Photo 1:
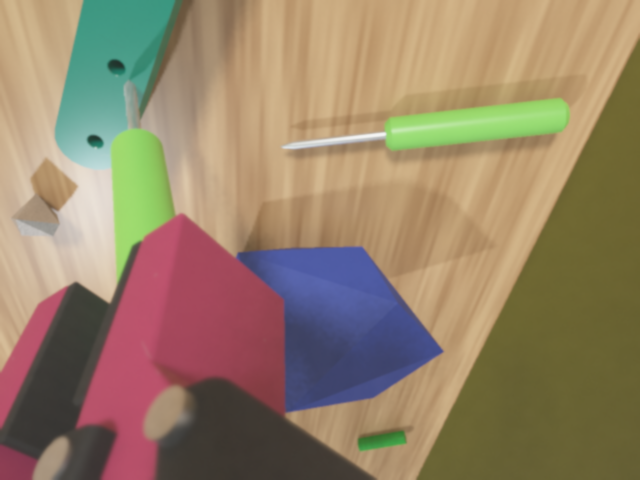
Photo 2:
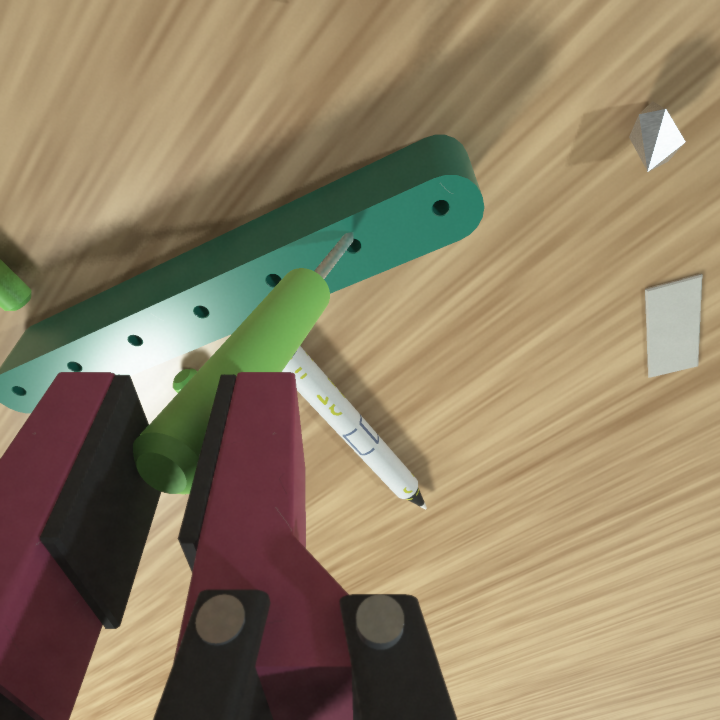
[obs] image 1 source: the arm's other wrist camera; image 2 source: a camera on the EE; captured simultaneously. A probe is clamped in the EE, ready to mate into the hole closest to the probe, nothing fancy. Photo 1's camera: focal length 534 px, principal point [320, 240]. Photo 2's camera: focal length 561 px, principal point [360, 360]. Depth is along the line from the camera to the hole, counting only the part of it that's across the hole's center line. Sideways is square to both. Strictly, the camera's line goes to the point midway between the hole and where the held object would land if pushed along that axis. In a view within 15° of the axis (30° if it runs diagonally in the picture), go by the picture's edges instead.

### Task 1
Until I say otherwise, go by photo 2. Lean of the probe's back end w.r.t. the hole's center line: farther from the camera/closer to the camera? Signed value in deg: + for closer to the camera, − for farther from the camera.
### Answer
+9
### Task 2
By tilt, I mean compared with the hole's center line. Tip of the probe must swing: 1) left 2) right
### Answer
1
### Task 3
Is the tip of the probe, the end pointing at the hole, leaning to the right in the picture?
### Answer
Yes
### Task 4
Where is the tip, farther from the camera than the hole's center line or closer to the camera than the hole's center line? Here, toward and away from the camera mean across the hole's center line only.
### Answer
closer
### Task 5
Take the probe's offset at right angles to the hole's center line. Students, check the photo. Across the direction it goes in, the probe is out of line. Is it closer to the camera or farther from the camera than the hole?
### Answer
Closer
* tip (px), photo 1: [129, 80]
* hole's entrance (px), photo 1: [116, 67]
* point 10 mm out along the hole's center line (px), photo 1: [106, 83]
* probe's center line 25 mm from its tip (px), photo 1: [133, 120]
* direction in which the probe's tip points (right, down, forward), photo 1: [-0.31, -0.63, 0.72]
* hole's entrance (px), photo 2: [353, 246]
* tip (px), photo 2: [352, 232]
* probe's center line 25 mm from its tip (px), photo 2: [326, 265]
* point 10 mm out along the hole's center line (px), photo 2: [352, 264]
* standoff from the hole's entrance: 0.2 mm
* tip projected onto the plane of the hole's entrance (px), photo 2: [352, 232]
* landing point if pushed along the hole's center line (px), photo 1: [129, 80]
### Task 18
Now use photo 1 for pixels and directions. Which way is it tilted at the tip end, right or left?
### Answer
left
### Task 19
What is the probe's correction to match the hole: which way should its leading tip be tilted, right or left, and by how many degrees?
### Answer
Right, 13 degrees
